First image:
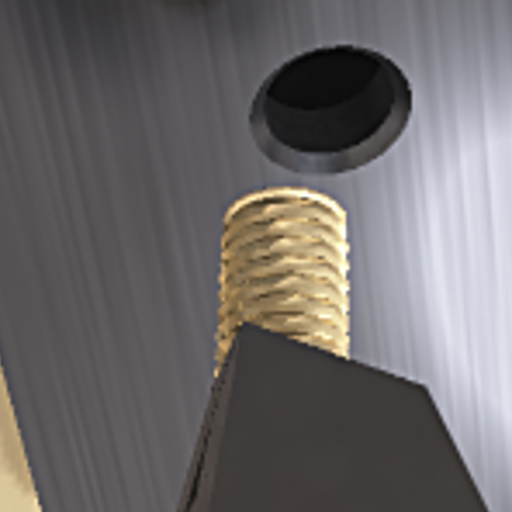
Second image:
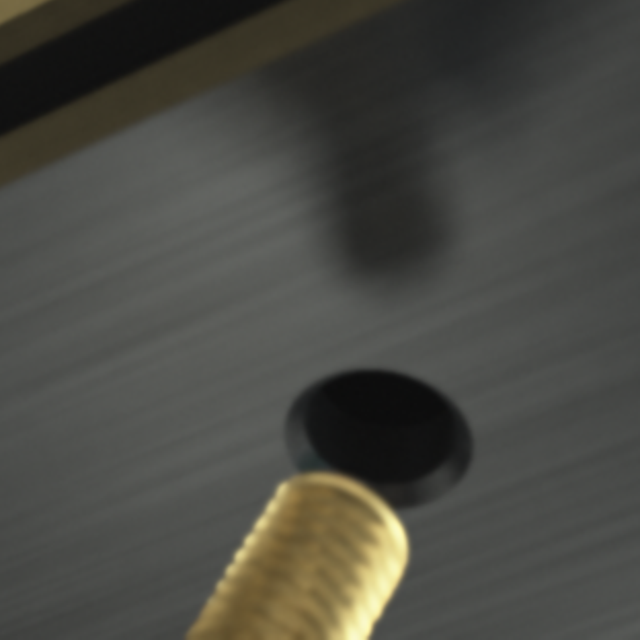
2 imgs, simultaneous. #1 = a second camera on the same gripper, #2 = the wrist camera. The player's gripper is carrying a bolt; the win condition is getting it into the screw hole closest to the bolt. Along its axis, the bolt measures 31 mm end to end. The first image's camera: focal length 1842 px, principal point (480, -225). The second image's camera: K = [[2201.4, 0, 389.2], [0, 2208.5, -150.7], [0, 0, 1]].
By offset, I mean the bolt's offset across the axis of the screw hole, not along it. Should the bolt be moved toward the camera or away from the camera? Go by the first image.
away from the camera
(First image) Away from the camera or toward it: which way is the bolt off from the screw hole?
toward
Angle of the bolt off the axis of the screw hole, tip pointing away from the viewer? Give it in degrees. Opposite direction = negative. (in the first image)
-14
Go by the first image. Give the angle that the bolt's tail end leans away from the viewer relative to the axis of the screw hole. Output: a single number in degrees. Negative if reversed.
14
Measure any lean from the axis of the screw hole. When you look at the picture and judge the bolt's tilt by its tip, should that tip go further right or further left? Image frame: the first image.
The tip should go further left.
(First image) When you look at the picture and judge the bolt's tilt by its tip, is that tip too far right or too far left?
The tip is too far right.
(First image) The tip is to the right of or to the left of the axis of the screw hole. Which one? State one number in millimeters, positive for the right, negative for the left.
-4.5
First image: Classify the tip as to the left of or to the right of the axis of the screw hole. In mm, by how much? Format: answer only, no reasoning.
4.5 mm left
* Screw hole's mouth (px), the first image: (331, 111)
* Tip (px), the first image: (284, 218)
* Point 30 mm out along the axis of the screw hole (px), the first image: (415, 453)
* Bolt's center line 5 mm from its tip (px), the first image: (283, 289)
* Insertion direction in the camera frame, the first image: [-0.22, -0.48, 0.85]
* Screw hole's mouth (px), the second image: (378, 440)
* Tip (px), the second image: (343, 527)
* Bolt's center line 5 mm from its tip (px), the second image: (303, 592)
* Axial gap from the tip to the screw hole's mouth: 11.8 mm
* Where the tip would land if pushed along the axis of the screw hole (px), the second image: (367, 375)
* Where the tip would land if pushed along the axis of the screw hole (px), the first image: (261, 100)
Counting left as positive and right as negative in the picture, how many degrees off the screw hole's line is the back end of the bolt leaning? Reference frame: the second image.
17°
